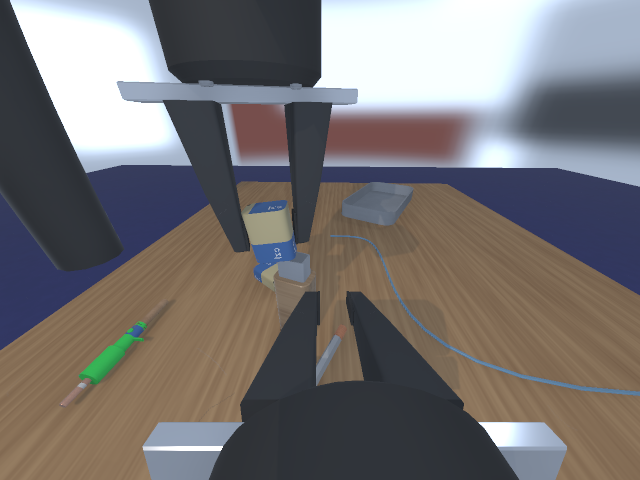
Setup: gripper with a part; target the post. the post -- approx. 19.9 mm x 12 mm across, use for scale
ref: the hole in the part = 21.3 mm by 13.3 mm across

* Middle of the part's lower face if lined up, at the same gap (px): (293, 252)
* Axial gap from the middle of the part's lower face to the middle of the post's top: 2.6 mm
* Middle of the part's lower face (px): (277, 254)
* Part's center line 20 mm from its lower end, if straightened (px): (274, 227)
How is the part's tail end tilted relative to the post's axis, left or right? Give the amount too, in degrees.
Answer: Left, 7°
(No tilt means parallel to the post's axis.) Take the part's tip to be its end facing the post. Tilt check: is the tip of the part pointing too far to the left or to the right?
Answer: right
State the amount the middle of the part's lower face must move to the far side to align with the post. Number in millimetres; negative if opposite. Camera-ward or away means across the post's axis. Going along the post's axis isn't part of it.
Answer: 0.1
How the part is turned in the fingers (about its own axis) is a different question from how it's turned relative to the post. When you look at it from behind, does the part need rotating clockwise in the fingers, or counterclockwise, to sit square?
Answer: counterclockwise
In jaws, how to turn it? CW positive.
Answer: -16°
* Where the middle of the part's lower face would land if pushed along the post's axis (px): (277, 257)
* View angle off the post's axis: 56°
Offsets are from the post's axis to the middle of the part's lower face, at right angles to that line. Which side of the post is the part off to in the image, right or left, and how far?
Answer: Left, 10.2 mm
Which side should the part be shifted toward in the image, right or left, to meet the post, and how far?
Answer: Right, 10.2 mm
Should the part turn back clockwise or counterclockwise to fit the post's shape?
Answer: clockwise
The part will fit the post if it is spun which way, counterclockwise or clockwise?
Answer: clockwise
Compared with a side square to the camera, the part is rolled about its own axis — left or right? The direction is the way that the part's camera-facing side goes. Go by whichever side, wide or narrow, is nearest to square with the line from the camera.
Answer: Left
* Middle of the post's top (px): (293, 256)
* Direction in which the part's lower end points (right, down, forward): [0.12, 0.86, 0.50]
